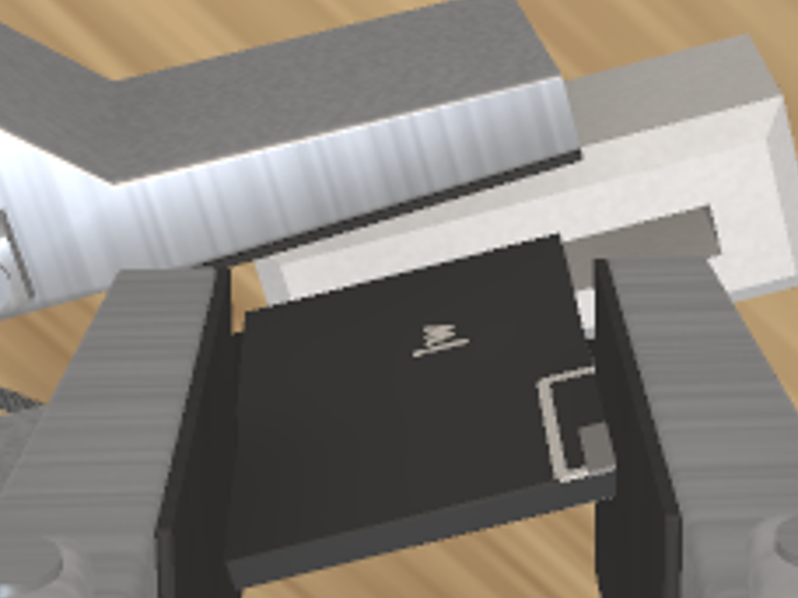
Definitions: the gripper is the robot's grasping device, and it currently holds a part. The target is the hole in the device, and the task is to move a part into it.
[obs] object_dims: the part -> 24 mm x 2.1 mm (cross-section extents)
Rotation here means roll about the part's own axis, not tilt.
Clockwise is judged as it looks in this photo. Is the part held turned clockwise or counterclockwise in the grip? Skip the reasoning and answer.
counterclockwise

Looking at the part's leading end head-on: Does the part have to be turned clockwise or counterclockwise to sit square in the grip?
counterclockwise

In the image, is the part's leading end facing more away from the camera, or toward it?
away
